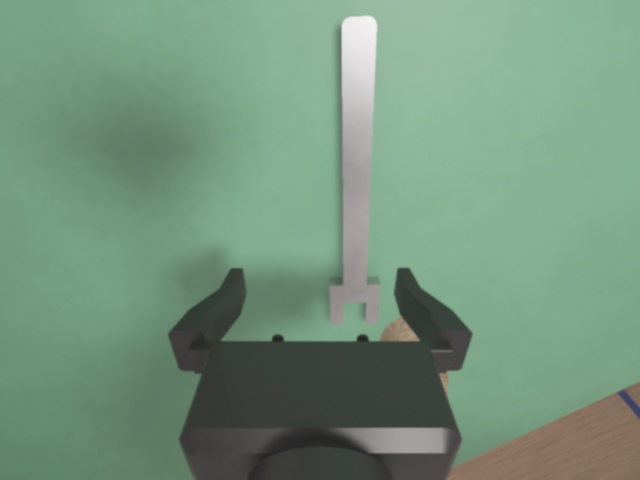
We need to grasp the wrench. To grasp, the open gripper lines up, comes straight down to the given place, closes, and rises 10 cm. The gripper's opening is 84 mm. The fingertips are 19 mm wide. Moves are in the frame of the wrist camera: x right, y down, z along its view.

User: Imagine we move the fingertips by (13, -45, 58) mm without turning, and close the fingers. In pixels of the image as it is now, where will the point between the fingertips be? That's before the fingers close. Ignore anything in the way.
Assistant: (337, 210)

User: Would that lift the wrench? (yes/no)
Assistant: yes

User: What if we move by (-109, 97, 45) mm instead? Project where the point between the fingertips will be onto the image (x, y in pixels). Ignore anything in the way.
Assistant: (162, 413)

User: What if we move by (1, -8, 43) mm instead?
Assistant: (320, 262)
